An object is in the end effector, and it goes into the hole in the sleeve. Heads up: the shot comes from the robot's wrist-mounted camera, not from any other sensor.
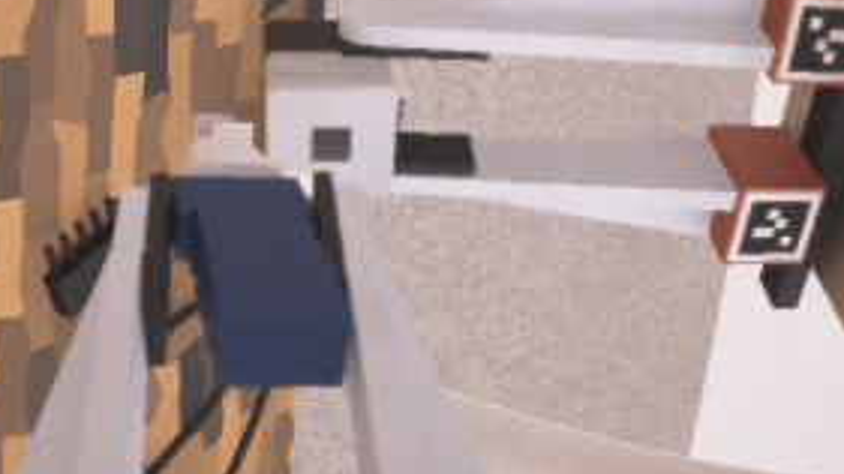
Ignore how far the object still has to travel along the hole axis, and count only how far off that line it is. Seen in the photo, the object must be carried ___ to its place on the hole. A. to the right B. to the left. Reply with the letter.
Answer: A
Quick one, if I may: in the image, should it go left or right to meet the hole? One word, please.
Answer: right
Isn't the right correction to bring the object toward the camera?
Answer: No
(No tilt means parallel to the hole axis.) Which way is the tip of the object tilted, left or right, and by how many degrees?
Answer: Left, 8 degrees
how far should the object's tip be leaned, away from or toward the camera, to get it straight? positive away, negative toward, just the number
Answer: -12°
